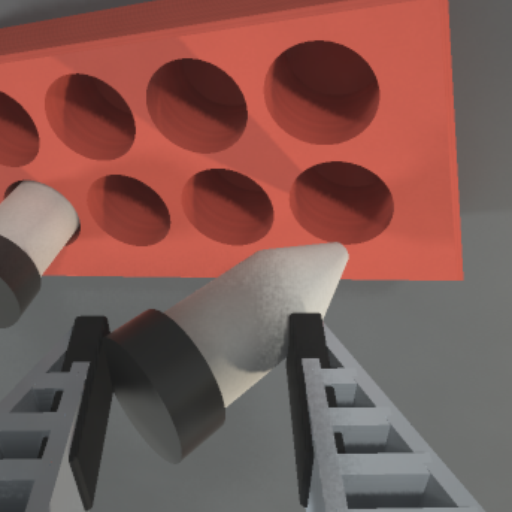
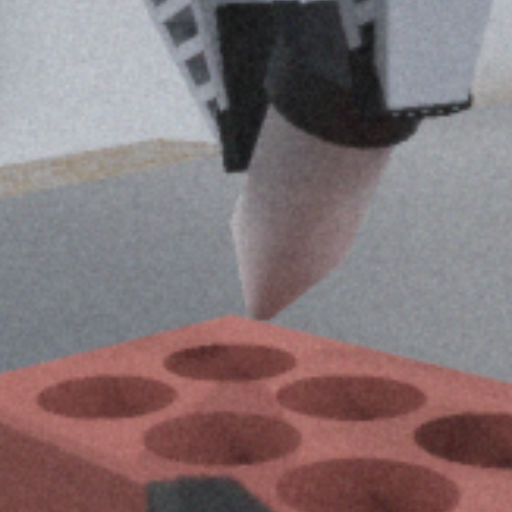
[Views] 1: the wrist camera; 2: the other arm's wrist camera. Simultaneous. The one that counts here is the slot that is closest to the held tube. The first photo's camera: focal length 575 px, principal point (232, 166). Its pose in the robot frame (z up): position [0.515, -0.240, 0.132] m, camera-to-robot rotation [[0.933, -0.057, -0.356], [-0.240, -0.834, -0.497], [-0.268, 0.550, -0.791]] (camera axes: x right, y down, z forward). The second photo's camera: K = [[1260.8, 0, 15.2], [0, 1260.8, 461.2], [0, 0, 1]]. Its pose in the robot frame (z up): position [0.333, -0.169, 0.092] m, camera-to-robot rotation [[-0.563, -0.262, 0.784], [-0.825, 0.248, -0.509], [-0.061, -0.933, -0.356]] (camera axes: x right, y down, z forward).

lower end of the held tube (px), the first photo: (339, 252)
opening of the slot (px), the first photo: (340, 204)
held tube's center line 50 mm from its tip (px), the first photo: (156, 386)
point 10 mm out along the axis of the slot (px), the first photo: (334, 233)
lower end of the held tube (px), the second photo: (260, 311)
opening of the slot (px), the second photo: (229, 361)
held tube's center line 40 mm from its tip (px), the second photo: (332, 124)
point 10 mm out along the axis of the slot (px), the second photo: (229, 306)
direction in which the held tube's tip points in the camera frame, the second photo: [-0.13, 0.62, 0.77]
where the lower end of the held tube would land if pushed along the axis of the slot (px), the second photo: (259, 353)
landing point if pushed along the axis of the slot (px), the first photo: (343, 229)
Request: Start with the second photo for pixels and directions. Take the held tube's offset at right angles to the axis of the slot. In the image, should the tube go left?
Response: Yes
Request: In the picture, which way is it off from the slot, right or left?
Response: right
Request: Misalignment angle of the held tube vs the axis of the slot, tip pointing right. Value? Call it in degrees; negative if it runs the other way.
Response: -15
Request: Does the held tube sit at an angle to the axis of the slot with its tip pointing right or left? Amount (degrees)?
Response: left, 15°
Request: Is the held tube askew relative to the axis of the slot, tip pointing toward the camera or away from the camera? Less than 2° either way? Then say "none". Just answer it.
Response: away
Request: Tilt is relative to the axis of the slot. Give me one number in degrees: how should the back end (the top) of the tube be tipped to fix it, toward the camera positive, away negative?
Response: -29°
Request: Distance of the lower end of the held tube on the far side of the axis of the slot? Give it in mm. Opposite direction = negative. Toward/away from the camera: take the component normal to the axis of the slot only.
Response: 4.8
